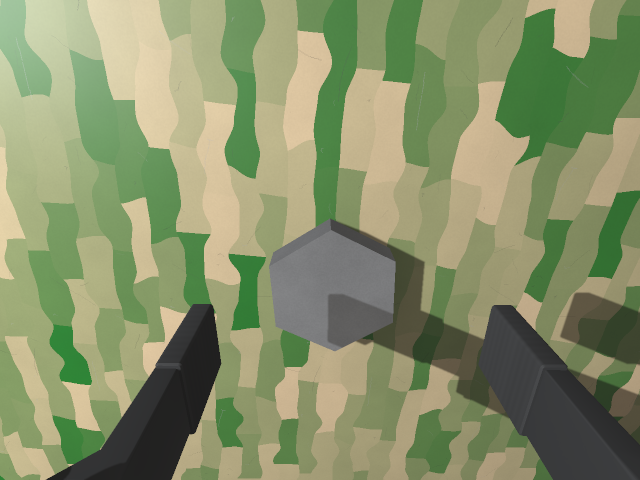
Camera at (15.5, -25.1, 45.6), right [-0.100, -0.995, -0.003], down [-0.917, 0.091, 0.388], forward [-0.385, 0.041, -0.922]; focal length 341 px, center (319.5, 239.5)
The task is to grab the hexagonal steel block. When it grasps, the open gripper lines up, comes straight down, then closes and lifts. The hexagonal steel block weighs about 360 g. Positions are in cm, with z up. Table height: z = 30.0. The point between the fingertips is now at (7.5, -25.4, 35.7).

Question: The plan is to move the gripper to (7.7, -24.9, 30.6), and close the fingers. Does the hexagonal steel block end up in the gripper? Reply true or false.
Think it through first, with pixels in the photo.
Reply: Open fingertips: (236, 267) and (428, 267)
Their height above the table: 0.6 cm
Way in: clear.
The fingers overlap it by 1.0 cm from their tips.
Width at the pads: 5.8 cm
Once gripped, the pads press on it head-on.
Weight: about 360 g
Center of mass: (332, 287), 1.0 cm horizontally from the middle of where it's gripped
The pads can hold that.
Answer: true

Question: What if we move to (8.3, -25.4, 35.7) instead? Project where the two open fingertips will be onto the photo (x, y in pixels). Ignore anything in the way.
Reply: (213, 318) and (485, 319)

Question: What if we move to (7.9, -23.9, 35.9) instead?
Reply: (169, 333) and (443, 334)

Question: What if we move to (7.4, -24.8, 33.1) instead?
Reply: (222, 298) and (443, 299)
